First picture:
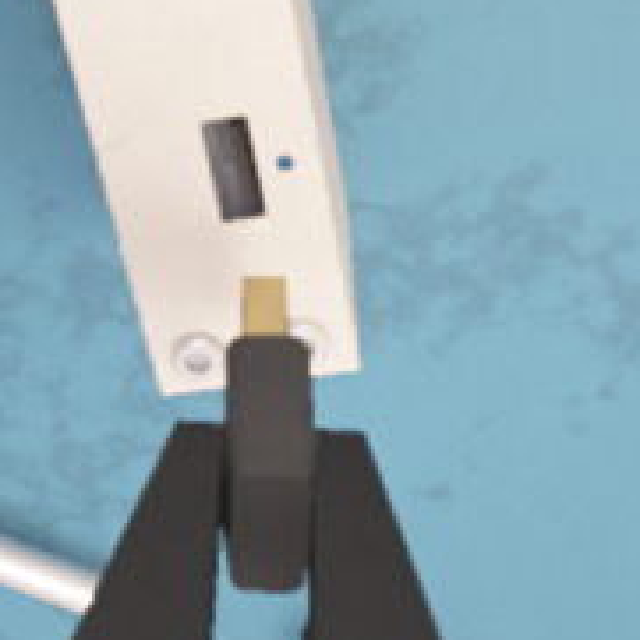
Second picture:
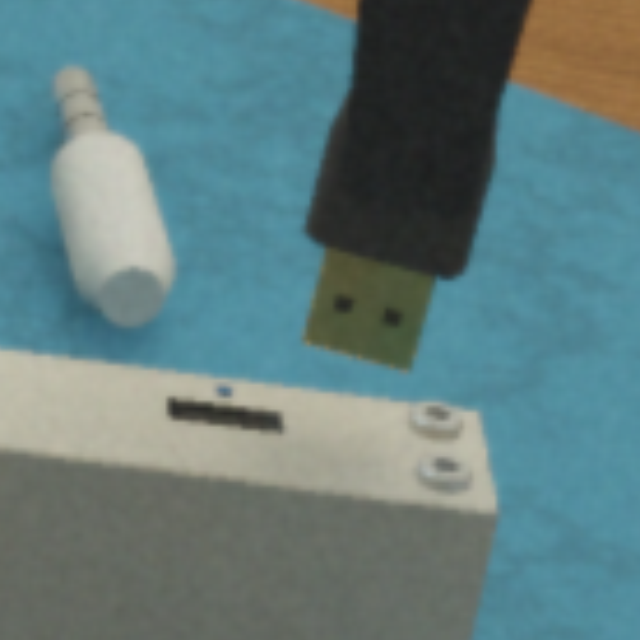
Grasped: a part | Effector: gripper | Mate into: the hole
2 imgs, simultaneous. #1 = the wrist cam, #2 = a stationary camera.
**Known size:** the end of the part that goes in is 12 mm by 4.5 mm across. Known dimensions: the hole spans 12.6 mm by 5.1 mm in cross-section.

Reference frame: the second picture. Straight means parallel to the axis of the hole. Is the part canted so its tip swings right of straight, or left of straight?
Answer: Left

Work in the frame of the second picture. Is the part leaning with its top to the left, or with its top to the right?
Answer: Top to the right

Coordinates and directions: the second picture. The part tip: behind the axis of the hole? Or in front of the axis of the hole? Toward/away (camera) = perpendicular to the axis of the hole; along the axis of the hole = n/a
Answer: Behind

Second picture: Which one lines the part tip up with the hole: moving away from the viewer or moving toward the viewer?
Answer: Toward

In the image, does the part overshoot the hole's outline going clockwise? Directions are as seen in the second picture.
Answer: Yes.

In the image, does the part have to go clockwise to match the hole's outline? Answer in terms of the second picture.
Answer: No.
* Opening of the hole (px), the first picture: (233, 170)
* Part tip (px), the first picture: (262, 319)
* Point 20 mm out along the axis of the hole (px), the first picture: (230, 281)
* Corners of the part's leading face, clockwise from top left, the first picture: (242, 273), (287, 274), (282, 364), (239, 363)
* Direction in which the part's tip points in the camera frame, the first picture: [0.07, -0.60, 0.80]
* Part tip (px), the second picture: (358, 350)
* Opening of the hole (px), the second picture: (225, 415)
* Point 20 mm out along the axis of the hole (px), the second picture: (256, 246)
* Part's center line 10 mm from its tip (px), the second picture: (380, 266)
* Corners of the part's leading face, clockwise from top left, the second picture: (306, 327), (415, 357), (410, 374), (300, 343)
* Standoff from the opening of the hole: 9 mm
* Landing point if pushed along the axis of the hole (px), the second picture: (342, 427)
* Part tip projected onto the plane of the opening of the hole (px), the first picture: (262, 268)

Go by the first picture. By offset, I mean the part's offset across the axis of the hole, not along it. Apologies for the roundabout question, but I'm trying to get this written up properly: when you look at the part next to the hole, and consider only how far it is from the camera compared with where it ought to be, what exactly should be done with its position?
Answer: Move it closer to the camera

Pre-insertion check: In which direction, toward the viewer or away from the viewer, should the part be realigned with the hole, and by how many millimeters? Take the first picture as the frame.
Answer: Toward the viewer, 12 mm
